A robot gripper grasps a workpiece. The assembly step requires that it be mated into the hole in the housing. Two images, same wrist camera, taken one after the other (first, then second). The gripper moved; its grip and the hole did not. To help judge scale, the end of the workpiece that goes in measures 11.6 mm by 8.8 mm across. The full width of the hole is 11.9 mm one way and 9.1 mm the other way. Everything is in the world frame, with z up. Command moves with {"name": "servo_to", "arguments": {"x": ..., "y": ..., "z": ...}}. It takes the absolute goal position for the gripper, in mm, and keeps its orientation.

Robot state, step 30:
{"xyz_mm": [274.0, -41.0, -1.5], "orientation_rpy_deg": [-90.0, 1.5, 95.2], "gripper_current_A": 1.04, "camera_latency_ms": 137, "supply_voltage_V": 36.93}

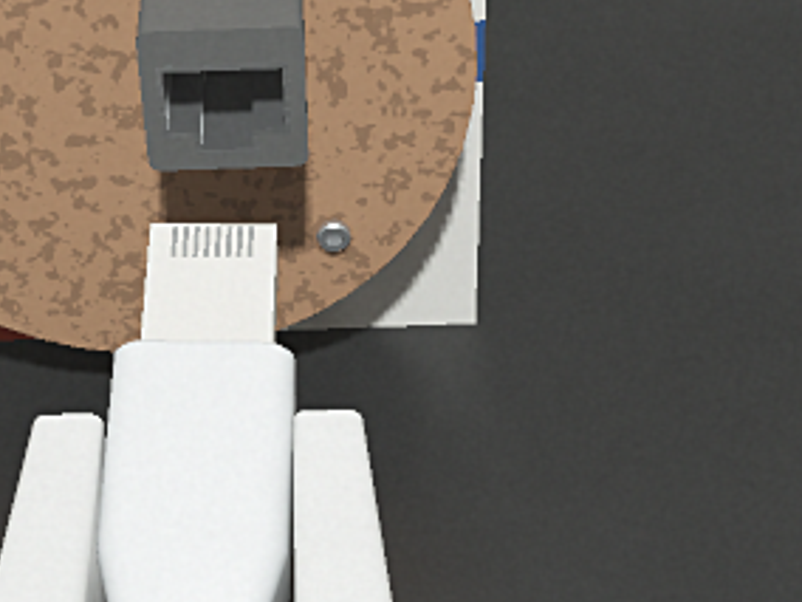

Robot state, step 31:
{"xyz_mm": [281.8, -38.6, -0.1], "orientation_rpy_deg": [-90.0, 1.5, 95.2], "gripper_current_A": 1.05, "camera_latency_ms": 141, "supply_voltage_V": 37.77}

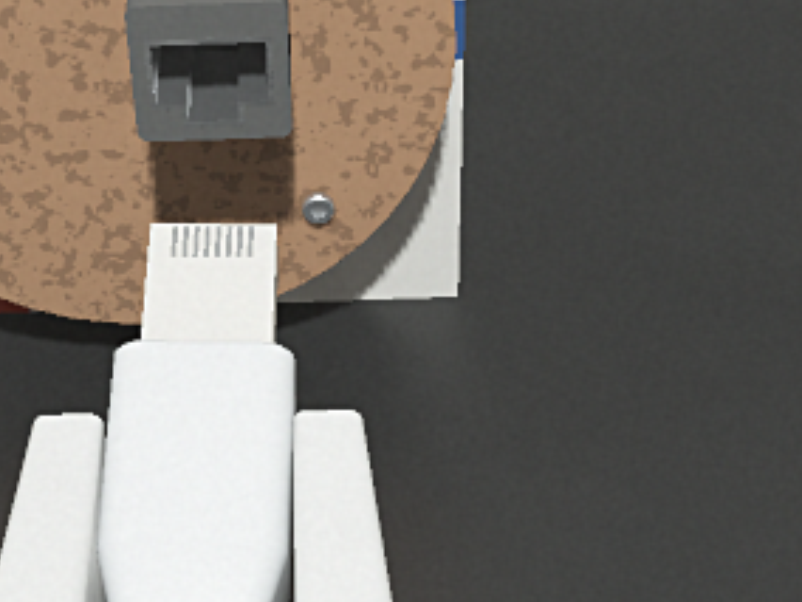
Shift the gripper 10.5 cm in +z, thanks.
{"name": "servo_to", "arguments": {"x": 281.8, "y": -38.6, "z": 104.9}}
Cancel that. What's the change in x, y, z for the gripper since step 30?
[7.8, 2.4, 1.4]
